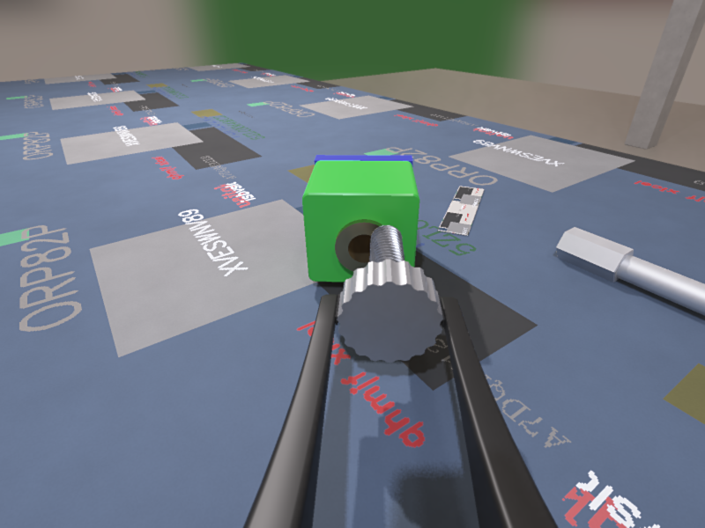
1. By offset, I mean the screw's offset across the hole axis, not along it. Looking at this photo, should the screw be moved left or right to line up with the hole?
It should be moved left.

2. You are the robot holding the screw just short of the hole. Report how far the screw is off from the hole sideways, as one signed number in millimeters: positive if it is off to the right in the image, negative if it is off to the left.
+11.0 mm

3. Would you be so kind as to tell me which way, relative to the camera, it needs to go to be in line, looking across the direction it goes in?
Away from the camera

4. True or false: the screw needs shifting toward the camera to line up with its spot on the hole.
False
